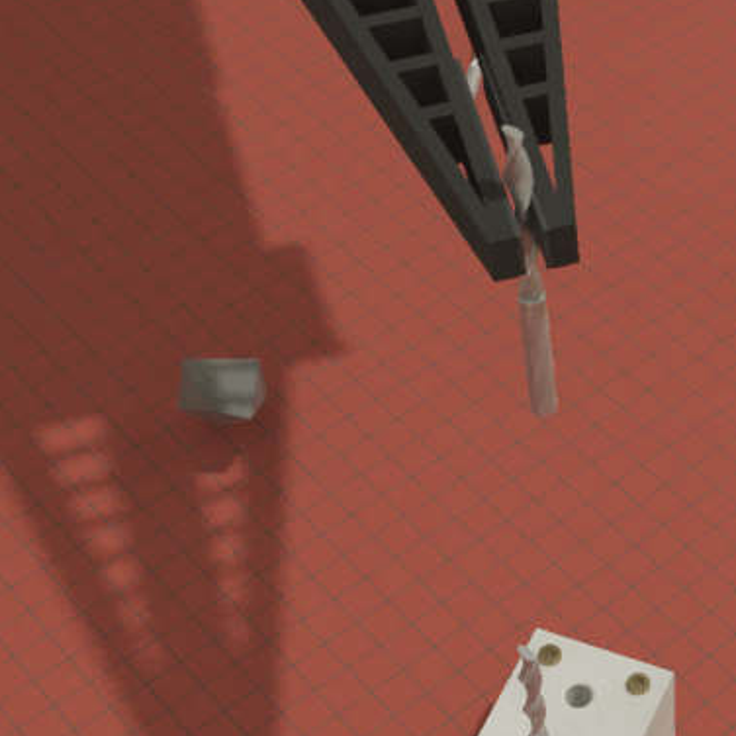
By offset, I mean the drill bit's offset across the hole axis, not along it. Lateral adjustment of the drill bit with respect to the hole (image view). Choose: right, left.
Right
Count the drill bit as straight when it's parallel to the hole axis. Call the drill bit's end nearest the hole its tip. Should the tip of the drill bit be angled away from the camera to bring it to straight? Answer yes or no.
yes
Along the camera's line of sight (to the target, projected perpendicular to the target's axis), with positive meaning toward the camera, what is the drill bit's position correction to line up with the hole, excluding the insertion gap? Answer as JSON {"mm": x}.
{"mm": 0.8}
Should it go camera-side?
Yes.
